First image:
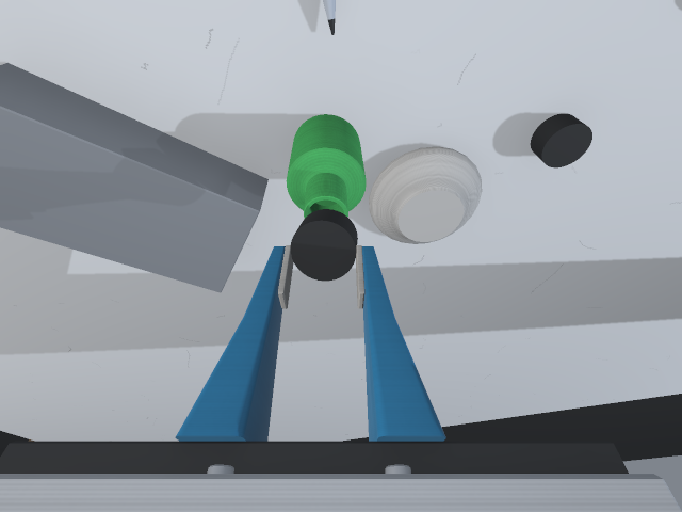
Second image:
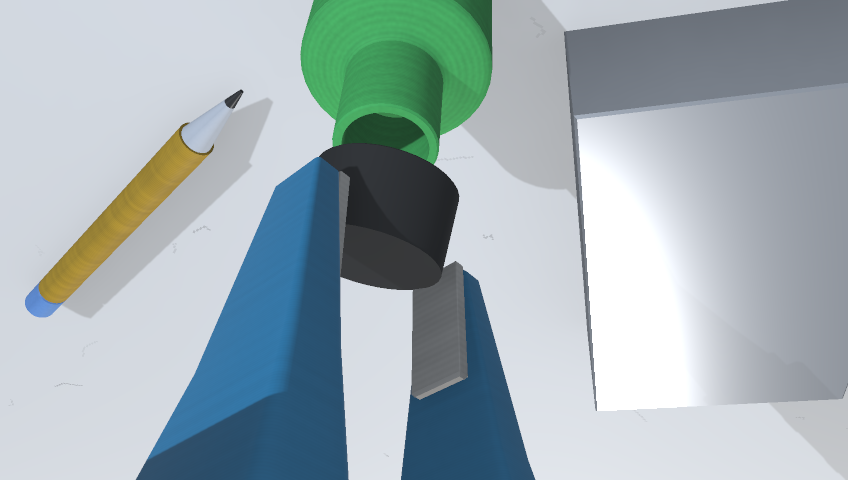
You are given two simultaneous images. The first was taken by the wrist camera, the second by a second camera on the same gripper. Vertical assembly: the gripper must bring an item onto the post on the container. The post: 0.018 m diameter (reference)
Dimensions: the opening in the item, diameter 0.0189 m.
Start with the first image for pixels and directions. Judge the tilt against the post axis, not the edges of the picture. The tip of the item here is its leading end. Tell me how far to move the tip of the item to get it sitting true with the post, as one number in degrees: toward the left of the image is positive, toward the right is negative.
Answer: 7.4°
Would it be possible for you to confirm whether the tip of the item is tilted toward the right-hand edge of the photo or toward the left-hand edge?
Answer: It is tilted toward the right-hand edge.
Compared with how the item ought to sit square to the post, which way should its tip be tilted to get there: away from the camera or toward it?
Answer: Toward it
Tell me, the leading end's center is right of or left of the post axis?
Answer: Right
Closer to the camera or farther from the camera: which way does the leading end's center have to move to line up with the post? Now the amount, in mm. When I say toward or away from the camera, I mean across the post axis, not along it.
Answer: 2.5 mm closer
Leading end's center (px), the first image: [327, 237]
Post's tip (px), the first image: [326, 215]
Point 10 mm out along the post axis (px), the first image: [325, 231]
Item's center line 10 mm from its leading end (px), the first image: [324, 248]
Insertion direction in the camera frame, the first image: [-0.03, -0.70, 0.72]
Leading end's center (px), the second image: [387, 182]
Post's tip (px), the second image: [385, 147]
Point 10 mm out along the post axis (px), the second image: [379, 189]
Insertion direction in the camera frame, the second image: [0.06, -0.74, 0.67]
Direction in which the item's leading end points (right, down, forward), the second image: [0.22, -0.89, 0.40]
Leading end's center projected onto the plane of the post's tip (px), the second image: [393, 137]
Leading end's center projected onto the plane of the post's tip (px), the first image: [328, 220]
